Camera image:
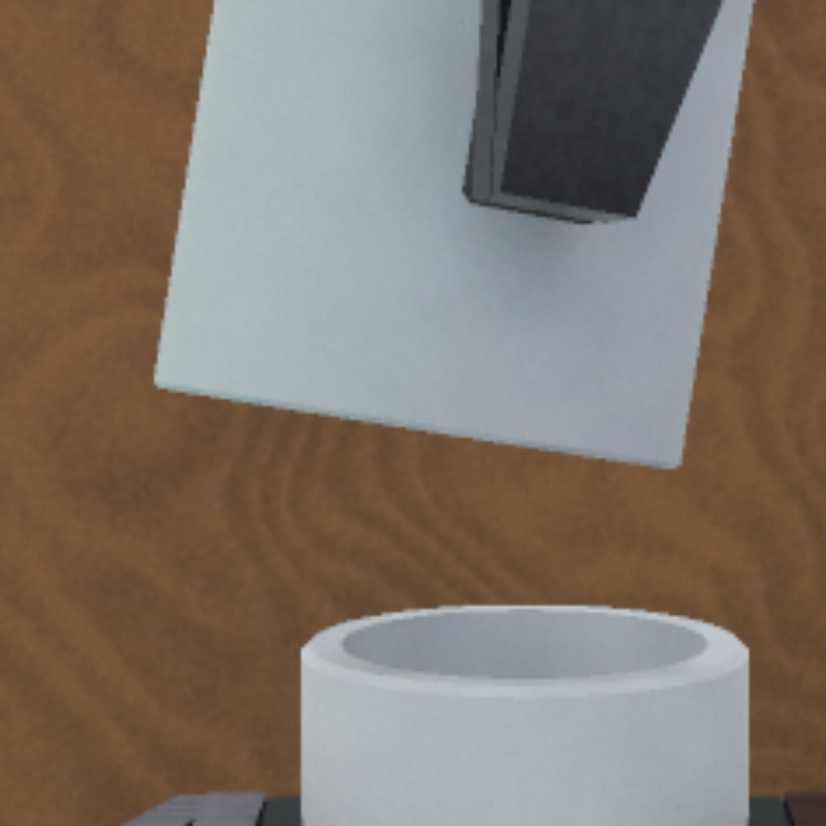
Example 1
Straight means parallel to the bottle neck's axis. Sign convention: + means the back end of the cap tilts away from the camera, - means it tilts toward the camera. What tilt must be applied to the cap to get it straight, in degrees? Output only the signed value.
-5.5

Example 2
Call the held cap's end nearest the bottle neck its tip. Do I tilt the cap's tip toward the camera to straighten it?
No.

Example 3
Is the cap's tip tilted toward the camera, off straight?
Yes.

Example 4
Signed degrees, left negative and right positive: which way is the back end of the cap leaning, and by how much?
+9.1°

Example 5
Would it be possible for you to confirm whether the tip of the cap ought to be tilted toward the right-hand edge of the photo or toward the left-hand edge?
It ought to be tilted toward the right-hand edge.

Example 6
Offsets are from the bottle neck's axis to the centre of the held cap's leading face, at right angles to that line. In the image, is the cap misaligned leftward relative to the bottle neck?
Yes
